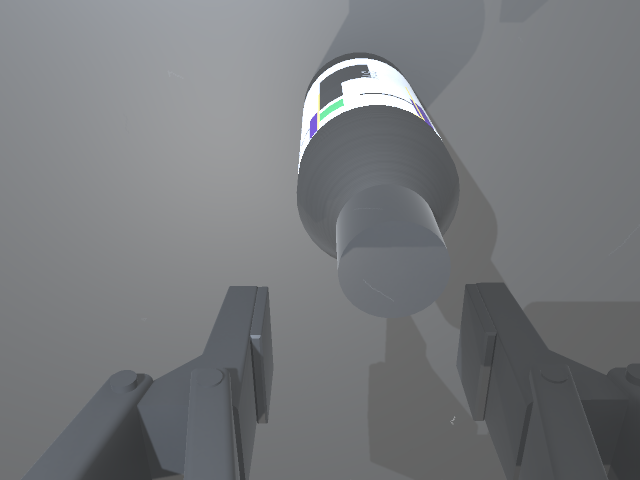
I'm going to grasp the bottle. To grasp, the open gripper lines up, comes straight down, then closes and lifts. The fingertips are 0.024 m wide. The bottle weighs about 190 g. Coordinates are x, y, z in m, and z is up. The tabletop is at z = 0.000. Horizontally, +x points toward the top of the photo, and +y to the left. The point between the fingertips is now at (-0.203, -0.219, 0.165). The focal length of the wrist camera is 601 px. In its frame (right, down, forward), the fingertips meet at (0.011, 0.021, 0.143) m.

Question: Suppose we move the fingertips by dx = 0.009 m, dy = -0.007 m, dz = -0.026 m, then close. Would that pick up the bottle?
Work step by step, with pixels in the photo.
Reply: Open fingertips: (304, 244) and (471, 241)
Their height above the table: 0.139 m
Way in: clear.
The fingers overlap it by 0.014 m from their tips.
Width at the pads: 0.027 m
Once gripped, the pads press on it head-on.
Weight: about 190 g
Center of mass: (368, 153), 0.001 m horizontally from the middle of where it's gripped
The pads can hold that.
Answer: Yes
